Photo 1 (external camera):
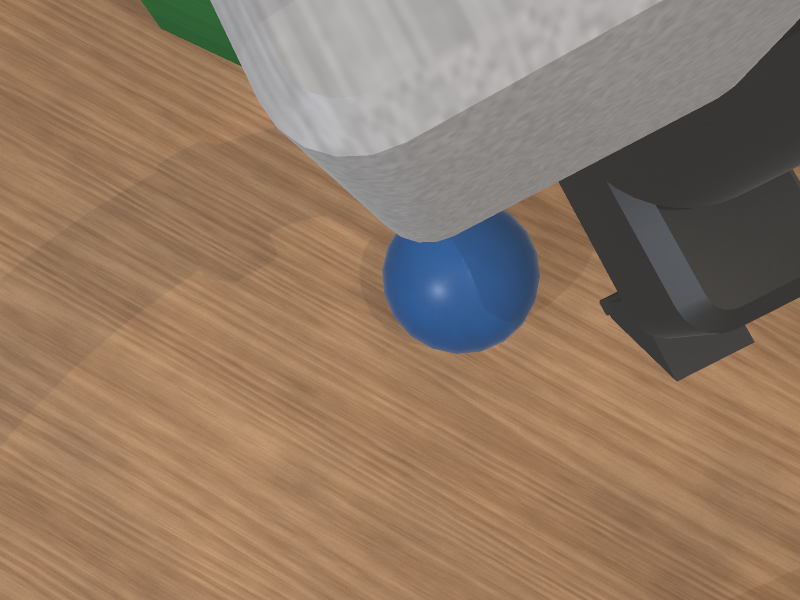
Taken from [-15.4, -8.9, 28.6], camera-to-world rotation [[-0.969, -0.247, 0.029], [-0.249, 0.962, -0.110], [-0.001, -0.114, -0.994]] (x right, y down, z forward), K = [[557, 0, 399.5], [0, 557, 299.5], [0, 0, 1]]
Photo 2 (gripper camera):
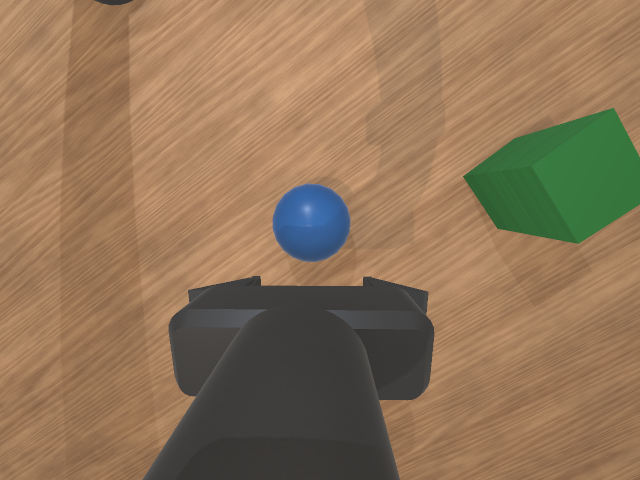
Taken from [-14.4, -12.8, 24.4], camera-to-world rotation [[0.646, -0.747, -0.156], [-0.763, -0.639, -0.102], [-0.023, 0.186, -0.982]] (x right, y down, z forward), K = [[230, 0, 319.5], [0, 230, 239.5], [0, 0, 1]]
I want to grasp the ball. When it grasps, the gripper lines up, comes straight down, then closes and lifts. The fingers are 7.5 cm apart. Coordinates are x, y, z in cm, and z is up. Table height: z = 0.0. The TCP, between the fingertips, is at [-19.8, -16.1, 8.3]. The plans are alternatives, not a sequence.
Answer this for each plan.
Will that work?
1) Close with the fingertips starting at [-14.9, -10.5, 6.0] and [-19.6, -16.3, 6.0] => No.
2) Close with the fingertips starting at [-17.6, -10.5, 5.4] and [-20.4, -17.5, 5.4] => No.
